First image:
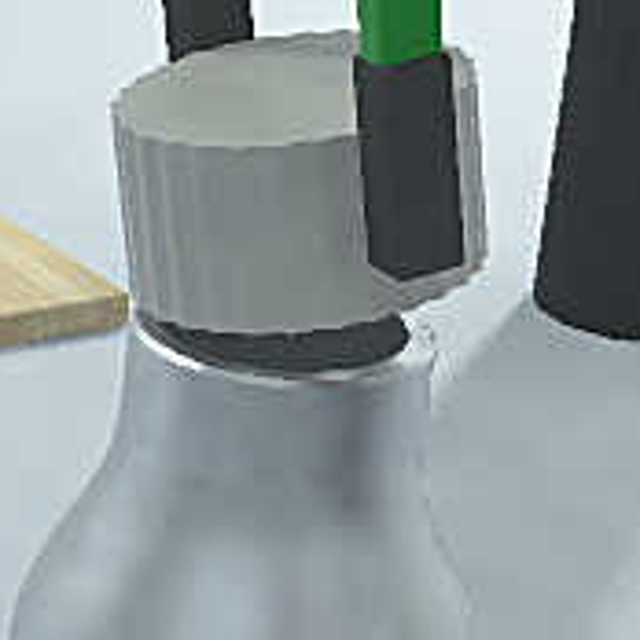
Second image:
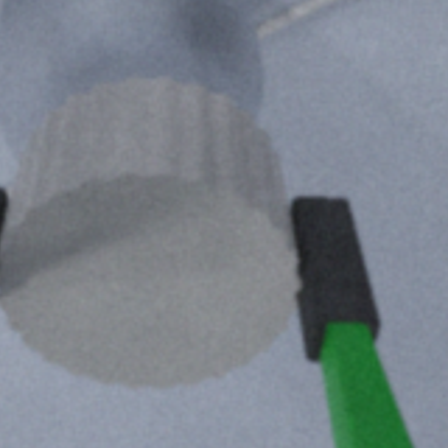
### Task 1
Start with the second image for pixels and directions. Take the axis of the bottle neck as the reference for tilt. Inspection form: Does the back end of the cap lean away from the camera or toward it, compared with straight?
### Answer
The back end leans 9° away from the camera.
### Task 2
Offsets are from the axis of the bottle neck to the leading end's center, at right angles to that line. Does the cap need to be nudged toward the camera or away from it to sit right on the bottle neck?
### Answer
Away from it
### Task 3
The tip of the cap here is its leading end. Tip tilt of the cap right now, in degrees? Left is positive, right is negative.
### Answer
-7°
